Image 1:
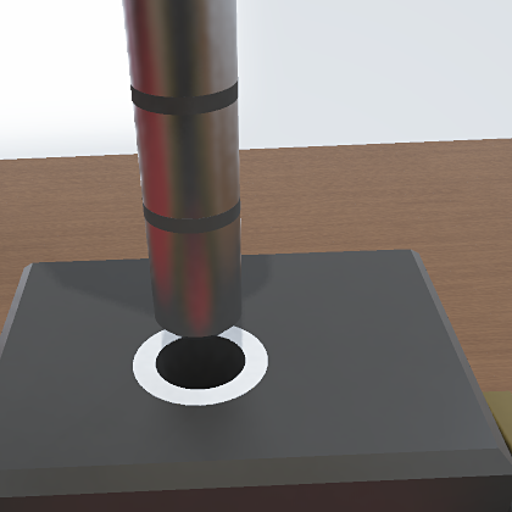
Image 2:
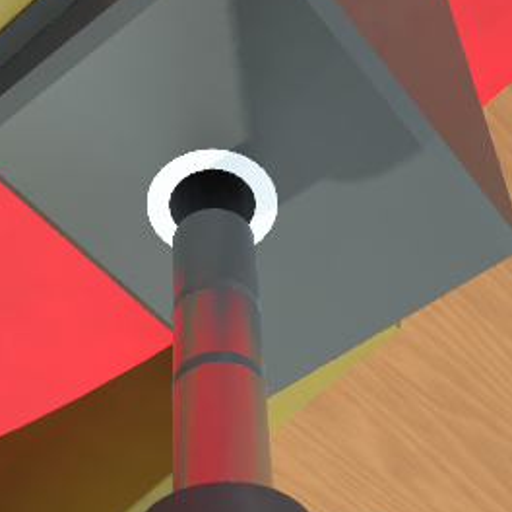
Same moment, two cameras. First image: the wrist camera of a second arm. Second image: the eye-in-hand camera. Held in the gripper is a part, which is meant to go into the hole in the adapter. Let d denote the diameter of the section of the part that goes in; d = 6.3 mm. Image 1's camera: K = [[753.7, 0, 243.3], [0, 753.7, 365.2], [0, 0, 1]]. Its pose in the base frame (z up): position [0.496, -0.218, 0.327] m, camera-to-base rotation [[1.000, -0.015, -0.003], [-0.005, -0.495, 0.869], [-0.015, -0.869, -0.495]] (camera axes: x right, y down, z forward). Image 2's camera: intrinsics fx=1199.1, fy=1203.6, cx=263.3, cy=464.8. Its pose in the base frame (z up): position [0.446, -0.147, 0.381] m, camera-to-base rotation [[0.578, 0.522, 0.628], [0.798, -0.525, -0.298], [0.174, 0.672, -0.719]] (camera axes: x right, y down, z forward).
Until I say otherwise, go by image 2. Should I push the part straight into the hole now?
Yes. It's lined up and straight, so slide it straight in.

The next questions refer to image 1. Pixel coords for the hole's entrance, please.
(200, 361)

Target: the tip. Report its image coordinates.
(199, 322)

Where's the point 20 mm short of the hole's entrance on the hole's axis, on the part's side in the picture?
(184, 98)

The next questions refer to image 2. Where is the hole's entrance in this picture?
(212, 205)

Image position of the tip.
(213, 235)

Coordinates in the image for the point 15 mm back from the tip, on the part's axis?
(218, 370)

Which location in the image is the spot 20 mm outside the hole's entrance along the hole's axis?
(219, 382)

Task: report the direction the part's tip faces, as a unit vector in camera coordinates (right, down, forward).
[-0.05, -0.74, 0.67]

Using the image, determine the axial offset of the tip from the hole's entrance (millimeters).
4

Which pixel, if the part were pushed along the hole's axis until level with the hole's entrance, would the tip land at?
(212, 206)

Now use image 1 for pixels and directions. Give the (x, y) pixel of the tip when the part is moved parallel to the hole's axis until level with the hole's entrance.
(201, 361)

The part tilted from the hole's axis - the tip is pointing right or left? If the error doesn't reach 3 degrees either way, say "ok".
ok

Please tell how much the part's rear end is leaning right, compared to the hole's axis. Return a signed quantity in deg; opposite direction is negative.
0
